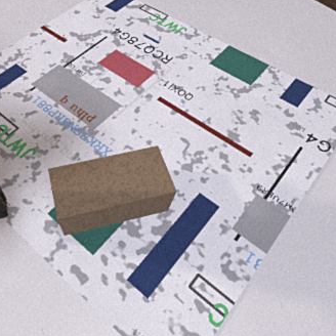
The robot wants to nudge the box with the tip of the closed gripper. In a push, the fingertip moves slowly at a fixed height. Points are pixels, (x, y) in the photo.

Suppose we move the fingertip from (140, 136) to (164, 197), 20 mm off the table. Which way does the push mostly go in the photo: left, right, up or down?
down

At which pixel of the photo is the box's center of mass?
(110, 190)

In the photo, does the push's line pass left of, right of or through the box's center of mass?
Right of it

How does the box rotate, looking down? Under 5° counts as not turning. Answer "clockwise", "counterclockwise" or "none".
clockwise
